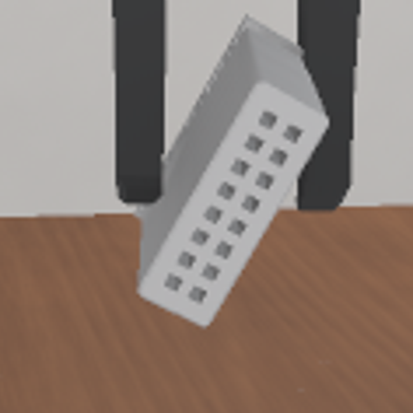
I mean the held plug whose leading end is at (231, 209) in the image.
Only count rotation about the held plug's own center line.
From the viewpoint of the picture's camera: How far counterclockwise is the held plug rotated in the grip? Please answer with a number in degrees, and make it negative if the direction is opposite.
-27

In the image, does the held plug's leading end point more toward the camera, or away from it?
toward
